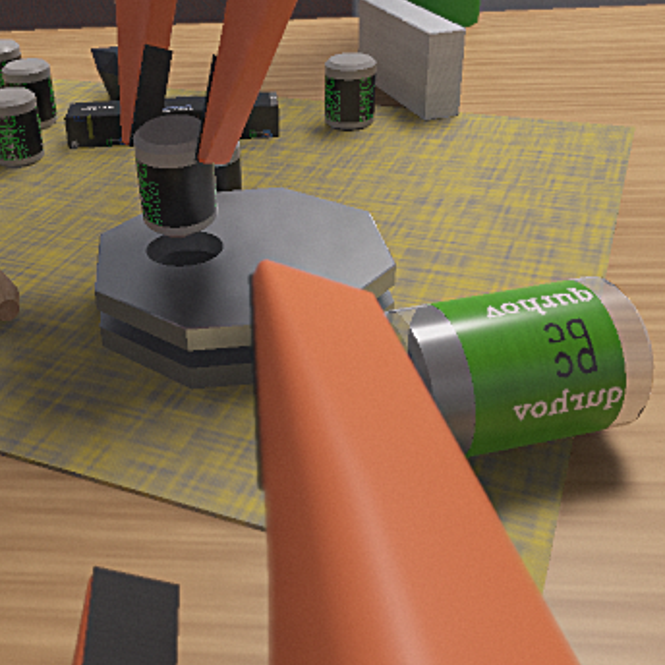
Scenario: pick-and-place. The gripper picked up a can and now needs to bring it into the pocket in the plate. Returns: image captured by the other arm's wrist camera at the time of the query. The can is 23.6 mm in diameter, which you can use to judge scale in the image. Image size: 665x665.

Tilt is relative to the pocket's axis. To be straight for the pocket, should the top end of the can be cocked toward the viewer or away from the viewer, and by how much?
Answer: Away from the viewer, 7°
